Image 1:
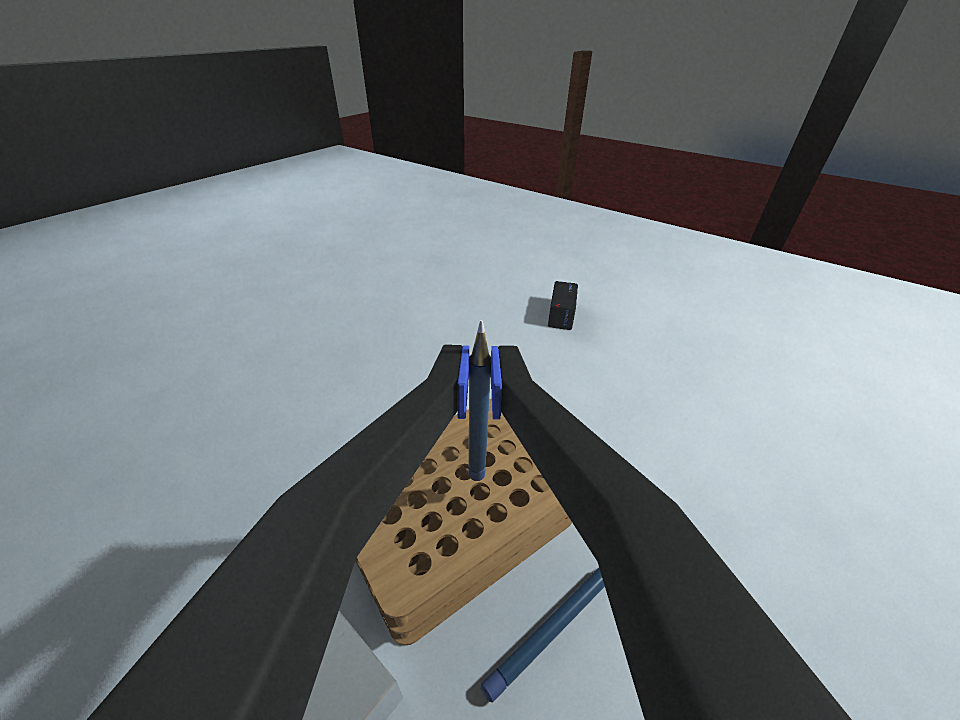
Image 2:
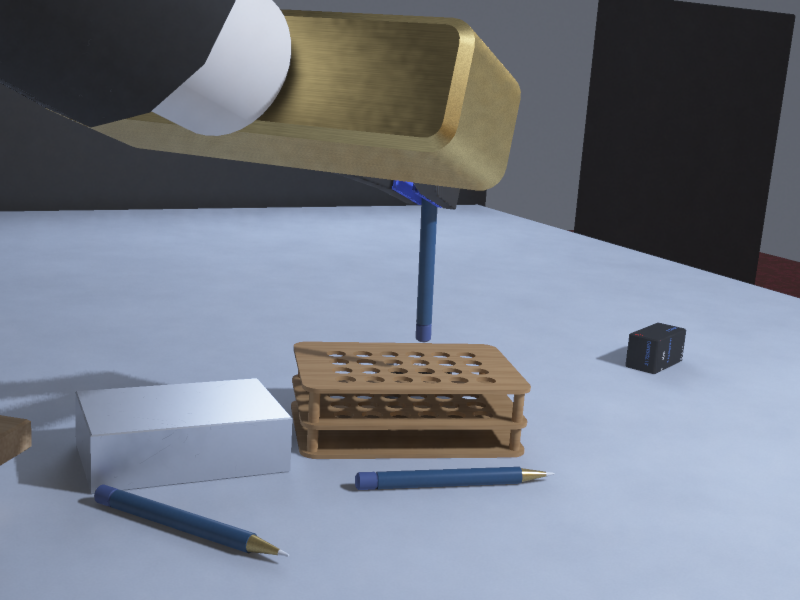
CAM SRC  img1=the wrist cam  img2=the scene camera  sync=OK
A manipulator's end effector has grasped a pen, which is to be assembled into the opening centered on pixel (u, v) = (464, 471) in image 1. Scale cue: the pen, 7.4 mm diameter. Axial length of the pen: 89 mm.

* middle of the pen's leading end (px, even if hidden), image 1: (476, 474)
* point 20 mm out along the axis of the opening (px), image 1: (463, 446)
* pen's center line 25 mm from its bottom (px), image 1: (477, 442)
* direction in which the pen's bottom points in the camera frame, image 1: [-0.02, 0.71, 0.70]
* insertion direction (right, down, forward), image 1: [-0.01, 0.76, 0.64]
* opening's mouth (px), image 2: (419, 362)
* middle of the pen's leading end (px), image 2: (423, 340)
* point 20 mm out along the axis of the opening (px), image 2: (422, 323)
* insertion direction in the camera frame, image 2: [-0.07, 0.97, 0.24]
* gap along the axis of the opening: 15 mm
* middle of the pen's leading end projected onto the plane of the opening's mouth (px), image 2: (420, 371)
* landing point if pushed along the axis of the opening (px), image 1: (476, 493)
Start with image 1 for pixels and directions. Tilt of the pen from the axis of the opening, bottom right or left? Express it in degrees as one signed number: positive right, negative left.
0
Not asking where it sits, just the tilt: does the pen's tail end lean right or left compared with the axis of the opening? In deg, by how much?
0°
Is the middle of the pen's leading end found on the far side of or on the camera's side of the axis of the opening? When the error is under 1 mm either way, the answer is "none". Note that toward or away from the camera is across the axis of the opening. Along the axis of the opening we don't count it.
camera's side
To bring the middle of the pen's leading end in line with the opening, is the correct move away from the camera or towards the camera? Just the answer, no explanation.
away
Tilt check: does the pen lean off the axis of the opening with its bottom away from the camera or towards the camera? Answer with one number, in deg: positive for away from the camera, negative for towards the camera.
5
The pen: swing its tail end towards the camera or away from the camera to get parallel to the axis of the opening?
away
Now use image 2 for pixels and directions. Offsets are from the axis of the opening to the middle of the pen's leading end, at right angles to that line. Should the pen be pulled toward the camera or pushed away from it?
pushed
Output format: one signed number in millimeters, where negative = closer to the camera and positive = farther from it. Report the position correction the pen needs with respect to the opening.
14
